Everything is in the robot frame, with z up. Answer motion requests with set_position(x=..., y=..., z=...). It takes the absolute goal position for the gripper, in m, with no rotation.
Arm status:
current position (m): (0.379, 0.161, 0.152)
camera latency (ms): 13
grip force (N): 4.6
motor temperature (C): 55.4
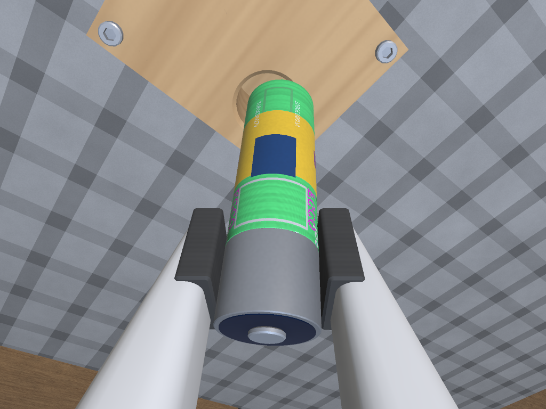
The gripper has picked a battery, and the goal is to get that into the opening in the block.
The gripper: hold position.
set_position(x=0.379, y=0.161, z=0.152)
